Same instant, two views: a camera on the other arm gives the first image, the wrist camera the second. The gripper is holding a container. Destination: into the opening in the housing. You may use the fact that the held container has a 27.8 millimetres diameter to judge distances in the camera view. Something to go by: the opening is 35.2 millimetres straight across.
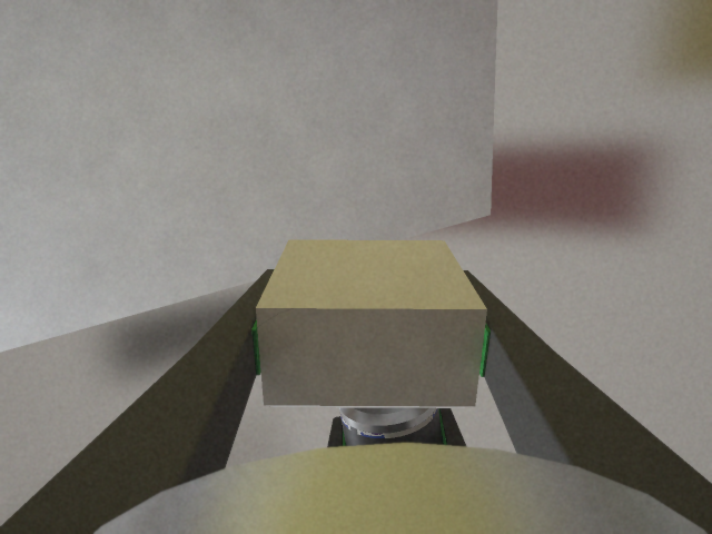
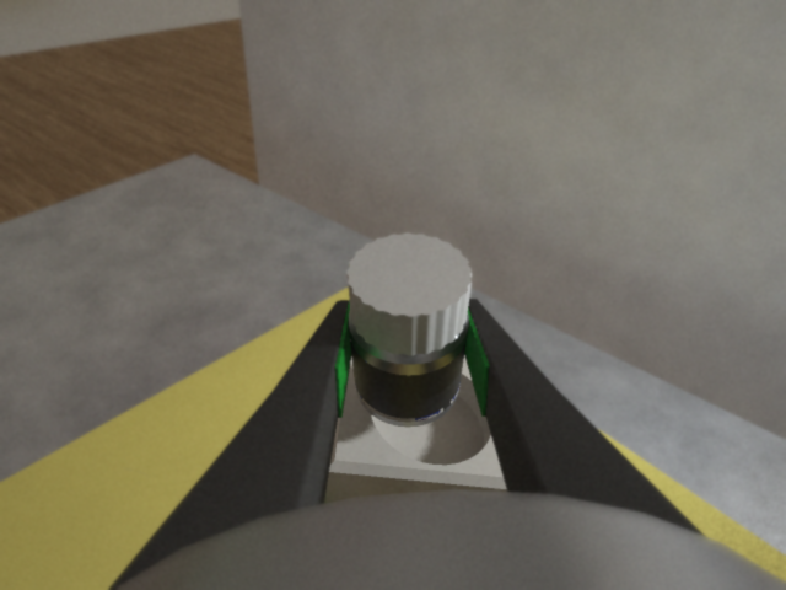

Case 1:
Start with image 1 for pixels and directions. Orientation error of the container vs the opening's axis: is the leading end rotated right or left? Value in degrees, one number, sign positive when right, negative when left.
-9
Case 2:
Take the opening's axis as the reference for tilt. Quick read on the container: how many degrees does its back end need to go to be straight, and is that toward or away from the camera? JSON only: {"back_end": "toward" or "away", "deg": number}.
{"back_end": "away", "deg": 4}
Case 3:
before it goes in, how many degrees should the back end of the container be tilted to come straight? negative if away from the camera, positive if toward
-4°
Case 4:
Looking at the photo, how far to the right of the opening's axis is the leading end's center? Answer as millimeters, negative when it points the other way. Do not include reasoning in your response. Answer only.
8.5
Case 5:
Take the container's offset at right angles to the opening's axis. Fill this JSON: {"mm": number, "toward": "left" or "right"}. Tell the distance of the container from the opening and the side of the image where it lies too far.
{"mm": 8.5, "toward": "right"}
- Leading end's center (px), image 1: (386, 388)
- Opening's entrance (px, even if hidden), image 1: (356, 362)
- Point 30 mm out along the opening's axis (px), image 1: (355, 448)
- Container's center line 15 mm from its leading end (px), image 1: (392, 433)
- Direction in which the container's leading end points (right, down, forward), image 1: [-0.15, -0.95, -0.27]
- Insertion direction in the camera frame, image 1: [0.01, -0.94, -0.35]
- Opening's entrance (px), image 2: (431, 408)
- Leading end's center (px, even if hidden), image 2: (407, 385)
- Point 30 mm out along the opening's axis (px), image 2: (456, 332)
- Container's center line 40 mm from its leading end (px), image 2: (409, 274)
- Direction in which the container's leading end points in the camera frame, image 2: [0.01, 0.72, 0.70]
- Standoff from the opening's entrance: 8.6 mm
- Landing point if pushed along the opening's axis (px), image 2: (401, 404)
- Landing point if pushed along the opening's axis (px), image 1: (387, 362)
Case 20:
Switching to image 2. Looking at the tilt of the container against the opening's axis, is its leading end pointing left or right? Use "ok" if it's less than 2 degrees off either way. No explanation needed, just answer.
Right
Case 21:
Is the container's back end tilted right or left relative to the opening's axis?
Left
